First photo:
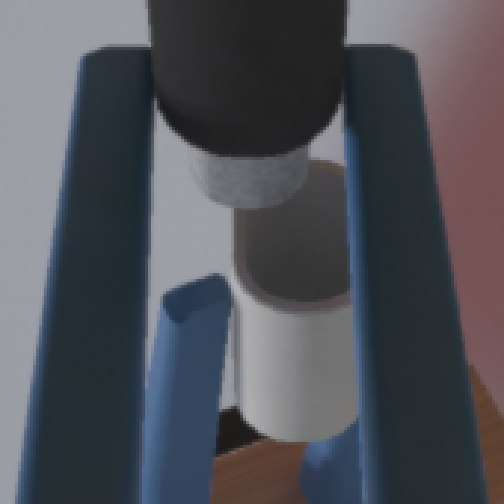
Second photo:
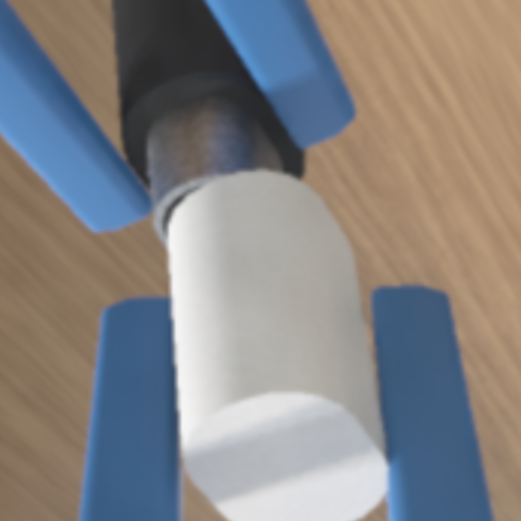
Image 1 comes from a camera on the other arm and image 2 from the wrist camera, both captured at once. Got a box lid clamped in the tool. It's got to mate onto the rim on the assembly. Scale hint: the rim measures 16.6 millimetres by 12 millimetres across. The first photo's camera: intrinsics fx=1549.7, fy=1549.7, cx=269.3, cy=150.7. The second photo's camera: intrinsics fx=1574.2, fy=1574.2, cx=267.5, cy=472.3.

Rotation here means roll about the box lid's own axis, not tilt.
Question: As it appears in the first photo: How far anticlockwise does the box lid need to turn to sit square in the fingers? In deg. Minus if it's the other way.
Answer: 24
